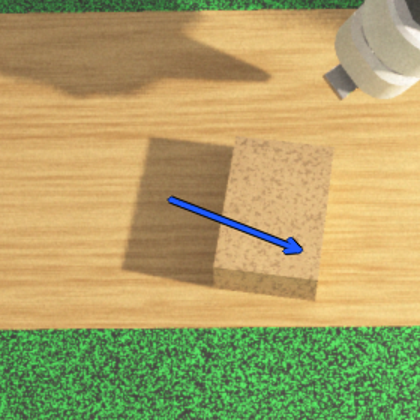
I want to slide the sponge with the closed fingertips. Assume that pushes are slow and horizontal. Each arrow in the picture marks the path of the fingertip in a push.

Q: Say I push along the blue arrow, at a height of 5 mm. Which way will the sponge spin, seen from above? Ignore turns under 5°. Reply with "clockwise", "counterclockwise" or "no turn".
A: counterclockwise

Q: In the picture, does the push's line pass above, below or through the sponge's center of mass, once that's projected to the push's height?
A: Below it

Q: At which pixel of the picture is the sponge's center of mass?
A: (274, 216)

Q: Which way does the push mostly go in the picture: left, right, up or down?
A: right

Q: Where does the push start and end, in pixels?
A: From (170, 199) to (299, 249)
